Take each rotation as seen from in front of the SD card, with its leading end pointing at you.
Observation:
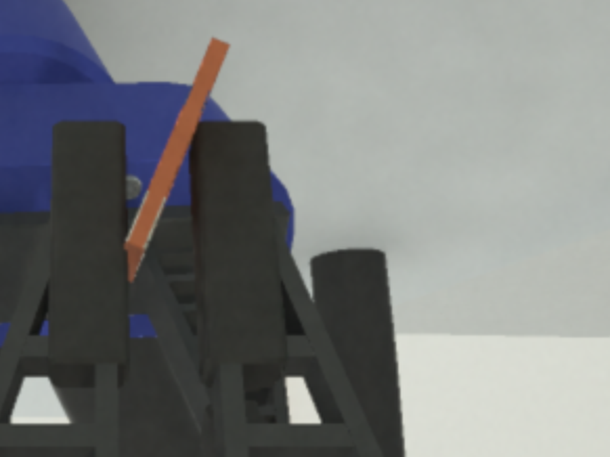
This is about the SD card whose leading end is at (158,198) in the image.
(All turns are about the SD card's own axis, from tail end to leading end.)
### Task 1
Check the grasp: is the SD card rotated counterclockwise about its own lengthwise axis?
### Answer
Yes
